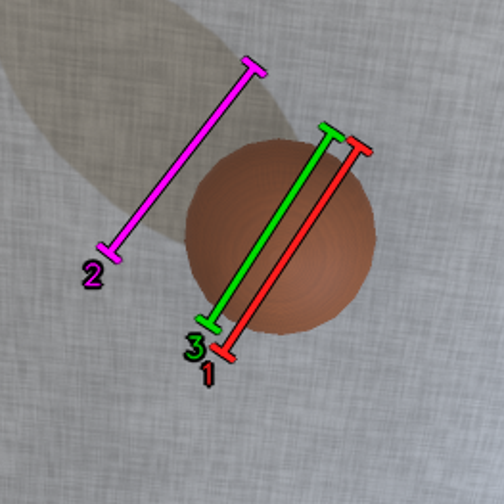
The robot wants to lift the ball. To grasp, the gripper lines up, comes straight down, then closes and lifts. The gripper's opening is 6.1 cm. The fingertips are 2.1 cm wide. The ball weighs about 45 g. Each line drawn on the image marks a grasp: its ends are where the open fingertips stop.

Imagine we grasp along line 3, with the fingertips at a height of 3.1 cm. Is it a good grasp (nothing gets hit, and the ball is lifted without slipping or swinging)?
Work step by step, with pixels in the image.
Open fingertips: (208, 324) and (332, 132)
Way in: clear.
The fingers overlap it by 2.1 cm from their tips.
Width at the pads: 5.0 cm
Once gripped, the pads press on it about 10° from head-on.
Weight: about 45 g
Center of mass: (280, 239), 0.4 cm horizontally from the middle of where it's gripped
The pads can hold that.
Answer: Yes
